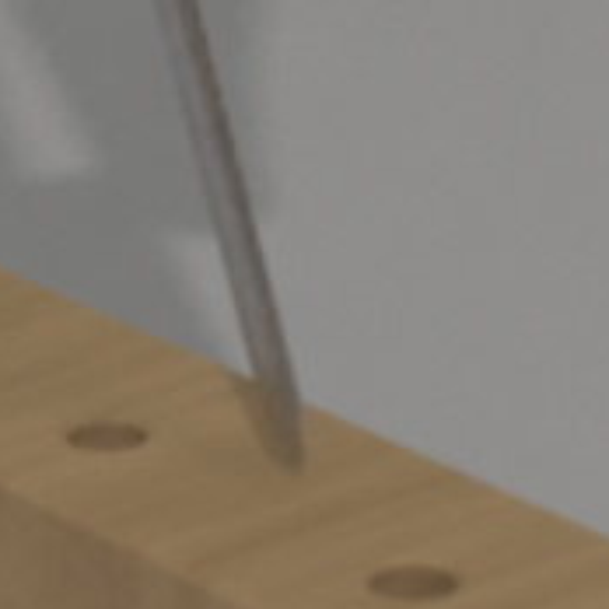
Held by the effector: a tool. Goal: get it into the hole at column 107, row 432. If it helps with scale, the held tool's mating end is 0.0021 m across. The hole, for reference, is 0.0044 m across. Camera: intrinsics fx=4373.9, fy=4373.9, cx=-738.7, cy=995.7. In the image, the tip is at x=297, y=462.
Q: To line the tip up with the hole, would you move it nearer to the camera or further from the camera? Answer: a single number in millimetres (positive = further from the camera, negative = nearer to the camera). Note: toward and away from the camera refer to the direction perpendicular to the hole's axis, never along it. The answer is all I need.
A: +7

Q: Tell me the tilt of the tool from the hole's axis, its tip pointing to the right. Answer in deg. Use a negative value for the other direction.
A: +15

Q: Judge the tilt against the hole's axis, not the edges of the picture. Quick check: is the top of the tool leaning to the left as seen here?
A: Yes.

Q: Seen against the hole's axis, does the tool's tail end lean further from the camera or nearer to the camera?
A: further

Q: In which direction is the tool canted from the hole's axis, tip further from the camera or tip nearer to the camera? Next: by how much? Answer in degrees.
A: 6° nearer

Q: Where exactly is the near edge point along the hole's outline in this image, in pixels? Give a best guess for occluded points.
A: x=106, y=448

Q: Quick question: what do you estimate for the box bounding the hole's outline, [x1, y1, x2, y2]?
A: [66, 416, 147, 448]

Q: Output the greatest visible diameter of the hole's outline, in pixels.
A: 81

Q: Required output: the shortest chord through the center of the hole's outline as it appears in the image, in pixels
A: 32

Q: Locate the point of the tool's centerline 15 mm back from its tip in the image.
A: x=227, y=197

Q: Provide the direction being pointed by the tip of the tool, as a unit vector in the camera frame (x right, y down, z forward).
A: [0.33, 0.87, 0.36]

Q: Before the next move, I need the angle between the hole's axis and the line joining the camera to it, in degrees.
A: 66

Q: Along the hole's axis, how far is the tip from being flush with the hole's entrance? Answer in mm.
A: 1 mm

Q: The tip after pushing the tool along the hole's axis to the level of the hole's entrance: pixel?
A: x=296, y=485
